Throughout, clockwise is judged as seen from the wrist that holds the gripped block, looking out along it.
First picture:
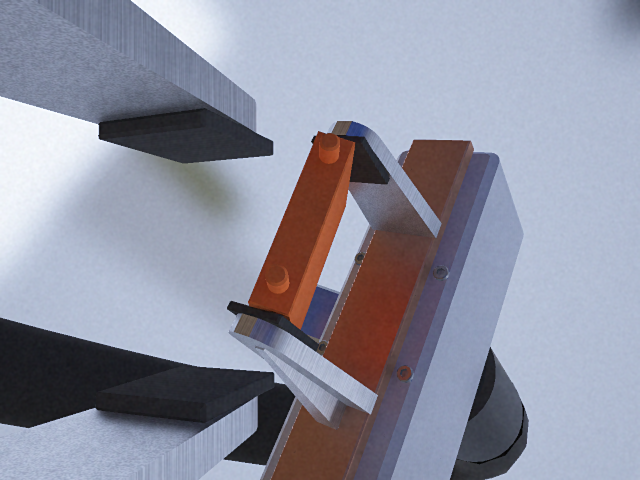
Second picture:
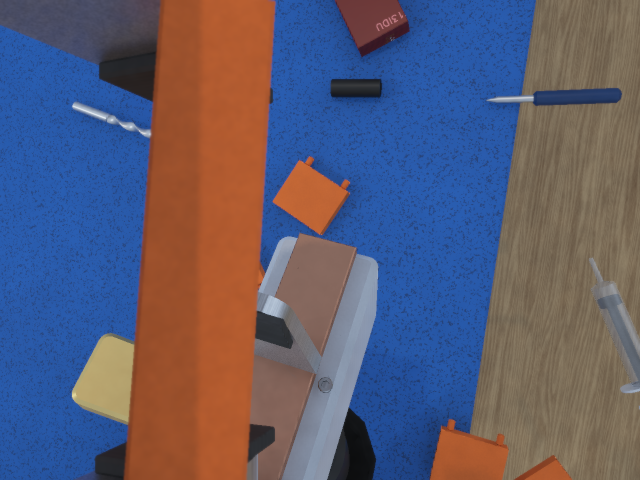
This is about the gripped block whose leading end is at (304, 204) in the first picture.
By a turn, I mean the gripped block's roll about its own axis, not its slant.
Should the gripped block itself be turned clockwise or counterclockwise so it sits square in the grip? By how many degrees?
4° counterclockwise
